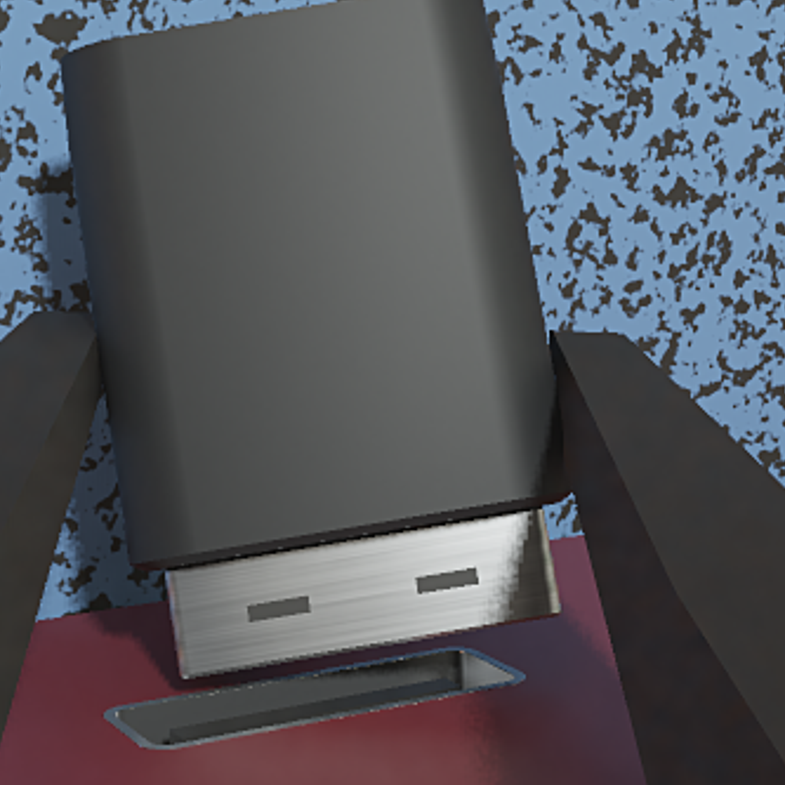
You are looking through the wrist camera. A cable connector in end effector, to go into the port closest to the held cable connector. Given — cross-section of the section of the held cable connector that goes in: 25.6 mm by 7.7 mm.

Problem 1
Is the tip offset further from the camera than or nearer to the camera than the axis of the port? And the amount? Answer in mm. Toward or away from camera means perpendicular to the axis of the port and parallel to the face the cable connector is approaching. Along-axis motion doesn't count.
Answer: further, 2.4 mm
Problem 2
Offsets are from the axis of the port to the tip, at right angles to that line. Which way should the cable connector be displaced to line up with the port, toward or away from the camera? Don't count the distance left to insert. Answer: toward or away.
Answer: toward
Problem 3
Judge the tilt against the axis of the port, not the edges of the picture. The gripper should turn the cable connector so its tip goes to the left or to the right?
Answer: So the tip goes to the left.
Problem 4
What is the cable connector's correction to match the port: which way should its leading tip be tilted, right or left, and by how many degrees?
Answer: Left, 7 degrees
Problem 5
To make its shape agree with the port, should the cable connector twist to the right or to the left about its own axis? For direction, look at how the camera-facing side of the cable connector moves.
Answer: right
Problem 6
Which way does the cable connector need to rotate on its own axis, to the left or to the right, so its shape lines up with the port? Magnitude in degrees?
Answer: right, 26°
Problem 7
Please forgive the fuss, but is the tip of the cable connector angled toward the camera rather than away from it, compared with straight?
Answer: Yes
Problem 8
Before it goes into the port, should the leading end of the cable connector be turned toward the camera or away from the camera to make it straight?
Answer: away
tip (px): [371, 645]
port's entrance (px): [318, 695]
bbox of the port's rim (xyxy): [109, 649, 521, 748]
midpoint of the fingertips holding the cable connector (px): [328, 347]
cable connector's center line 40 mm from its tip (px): [278, 73]
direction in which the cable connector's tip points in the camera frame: [0.16, 0.97, -0.16]
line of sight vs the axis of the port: 73°
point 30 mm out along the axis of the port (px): [303, 246]
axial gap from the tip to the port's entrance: 2.6 mm
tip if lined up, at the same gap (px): [317, 657]
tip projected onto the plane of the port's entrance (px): [373, 682]
